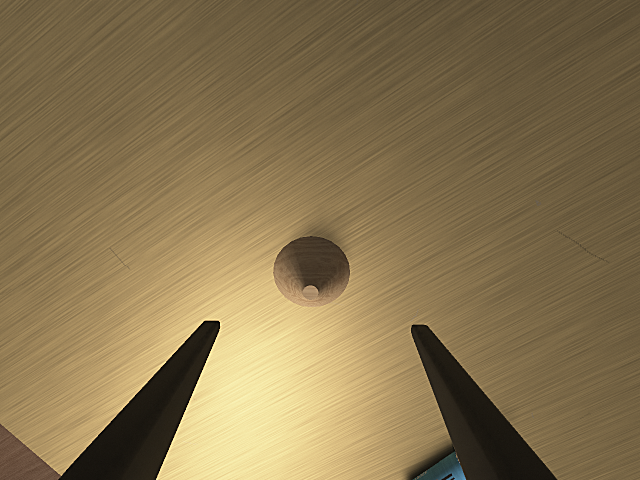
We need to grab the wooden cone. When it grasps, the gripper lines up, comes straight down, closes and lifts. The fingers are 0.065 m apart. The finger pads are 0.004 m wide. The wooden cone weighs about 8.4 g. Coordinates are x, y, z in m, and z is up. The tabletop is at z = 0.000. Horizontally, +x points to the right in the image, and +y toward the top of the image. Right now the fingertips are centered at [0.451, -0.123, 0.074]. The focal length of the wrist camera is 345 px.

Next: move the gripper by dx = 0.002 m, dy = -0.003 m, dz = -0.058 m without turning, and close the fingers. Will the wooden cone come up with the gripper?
No.
